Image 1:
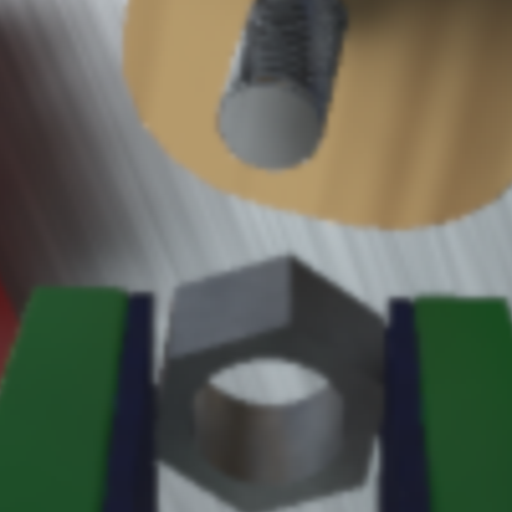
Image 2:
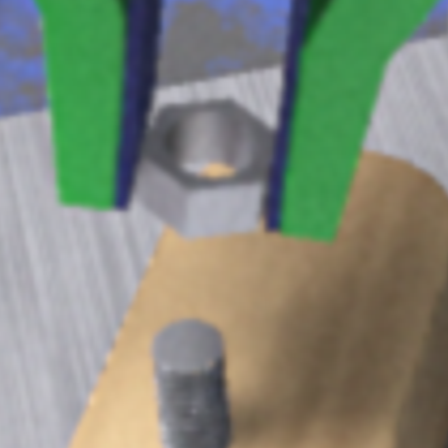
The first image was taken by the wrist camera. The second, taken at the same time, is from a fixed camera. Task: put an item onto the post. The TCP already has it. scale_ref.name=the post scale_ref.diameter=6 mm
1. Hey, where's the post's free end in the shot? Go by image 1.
x=269, y=128

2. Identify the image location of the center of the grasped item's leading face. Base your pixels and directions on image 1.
x=270, y=345

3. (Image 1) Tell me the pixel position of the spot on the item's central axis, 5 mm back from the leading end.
x=268, y=422

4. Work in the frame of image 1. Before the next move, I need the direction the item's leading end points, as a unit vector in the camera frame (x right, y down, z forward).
[0.02, -0.41, 0.91]

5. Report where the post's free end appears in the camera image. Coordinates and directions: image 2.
x=187, y=343

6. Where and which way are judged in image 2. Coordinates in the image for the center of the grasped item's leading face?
x=205, y=193

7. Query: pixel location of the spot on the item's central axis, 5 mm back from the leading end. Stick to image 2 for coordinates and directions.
x=210, y=144

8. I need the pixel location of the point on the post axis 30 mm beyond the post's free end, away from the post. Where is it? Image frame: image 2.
x=159, y=54

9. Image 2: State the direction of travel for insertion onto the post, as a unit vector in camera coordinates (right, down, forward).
[0.00, 0.79, 0.61]

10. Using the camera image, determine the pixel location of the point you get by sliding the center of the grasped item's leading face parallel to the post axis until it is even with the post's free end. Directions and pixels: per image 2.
x=219, y=347

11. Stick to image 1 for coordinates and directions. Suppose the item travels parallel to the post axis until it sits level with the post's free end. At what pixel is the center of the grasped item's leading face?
x=316, y=136

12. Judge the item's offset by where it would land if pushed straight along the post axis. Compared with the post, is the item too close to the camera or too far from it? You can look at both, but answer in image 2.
Too close

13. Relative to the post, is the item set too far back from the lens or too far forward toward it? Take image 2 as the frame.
Too far forward toward the lens, 1 mm.

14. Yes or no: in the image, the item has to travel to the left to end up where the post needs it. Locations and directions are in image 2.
Yes

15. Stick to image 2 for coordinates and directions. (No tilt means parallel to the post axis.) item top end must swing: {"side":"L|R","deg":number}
{"side":"L","deg":8}
